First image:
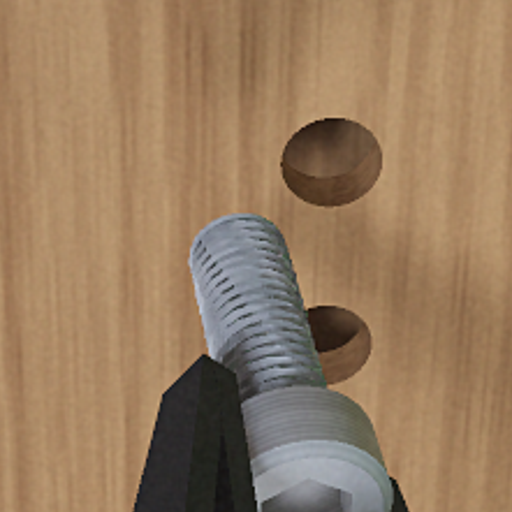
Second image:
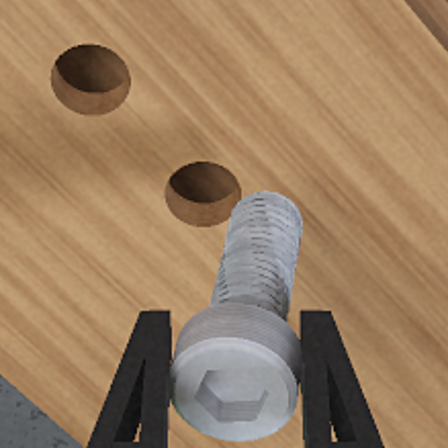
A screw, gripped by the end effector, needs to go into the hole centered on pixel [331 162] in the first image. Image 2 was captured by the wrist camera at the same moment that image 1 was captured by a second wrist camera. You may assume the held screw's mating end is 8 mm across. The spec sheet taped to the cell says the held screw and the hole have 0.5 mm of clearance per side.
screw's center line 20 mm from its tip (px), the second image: [244, 329]
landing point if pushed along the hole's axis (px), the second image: [265, 152]
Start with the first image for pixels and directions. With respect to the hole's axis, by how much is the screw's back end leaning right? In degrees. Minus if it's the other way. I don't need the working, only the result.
5
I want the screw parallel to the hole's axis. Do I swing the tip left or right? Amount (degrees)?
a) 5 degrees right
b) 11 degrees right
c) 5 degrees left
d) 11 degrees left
a
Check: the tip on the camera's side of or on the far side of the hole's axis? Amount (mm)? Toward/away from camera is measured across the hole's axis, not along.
1.7 mm to the camera's side
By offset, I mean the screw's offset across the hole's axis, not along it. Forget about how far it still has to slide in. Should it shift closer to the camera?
No
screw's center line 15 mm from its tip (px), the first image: [267, 370]
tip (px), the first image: [237, 250]
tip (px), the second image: [267, 220]
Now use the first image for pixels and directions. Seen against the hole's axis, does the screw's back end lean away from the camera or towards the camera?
away
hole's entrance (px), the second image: [203, 194]
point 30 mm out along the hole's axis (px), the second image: [198, 349]
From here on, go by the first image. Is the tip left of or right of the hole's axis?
left
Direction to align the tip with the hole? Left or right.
right
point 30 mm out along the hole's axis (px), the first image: [372, 362]
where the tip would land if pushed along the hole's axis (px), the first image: [227, 161]
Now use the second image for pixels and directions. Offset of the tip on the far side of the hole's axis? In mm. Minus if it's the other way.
-5.6
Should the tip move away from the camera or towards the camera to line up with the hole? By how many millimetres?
5.6 mm away
